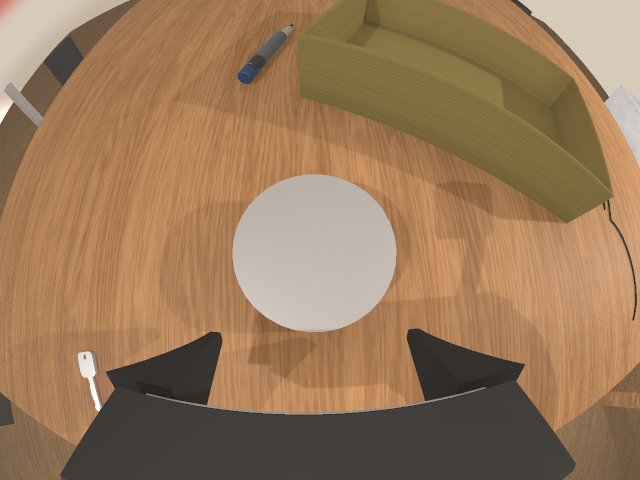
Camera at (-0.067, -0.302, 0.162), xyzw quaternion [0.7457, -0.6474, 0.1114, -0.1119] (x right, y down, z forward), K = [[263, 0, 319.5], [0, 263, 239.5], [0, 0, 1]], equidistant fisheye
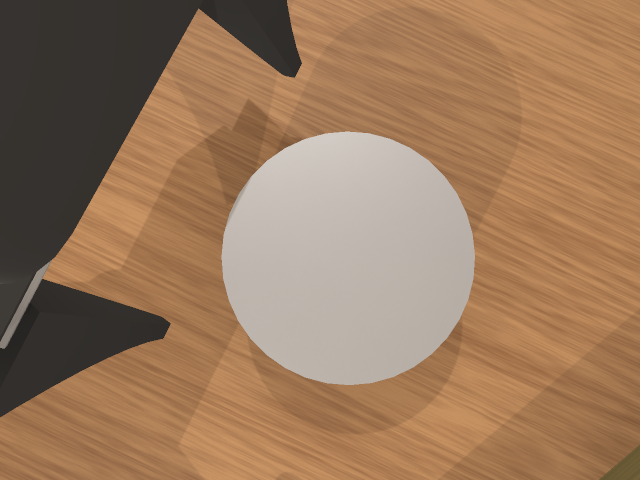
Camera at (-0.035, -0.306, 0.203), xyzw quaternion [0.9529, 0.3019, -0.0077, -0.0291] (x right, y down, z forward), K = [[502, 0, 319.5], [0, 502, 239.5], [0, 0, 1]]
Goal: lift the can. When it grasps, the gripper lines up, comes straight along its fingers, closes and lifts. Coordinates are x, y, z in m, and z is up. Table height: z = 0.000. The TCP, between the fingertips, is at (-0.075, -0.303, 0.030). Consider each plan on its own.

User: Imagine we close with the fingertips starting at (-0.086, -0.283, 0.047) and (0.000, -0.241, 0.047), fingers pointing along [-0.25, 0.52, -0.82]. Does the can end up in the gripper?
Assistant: No.

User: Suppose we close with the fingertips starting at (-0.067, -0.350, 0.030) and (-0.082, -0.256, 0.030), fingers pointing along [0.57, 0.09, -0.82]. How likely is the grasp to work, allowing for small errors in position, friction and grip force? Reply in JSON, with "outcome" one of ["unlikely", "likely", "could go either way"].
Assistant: {"outcome": "unlikely"}

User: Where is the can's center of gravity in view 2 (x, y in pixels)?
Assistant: (345, 257)
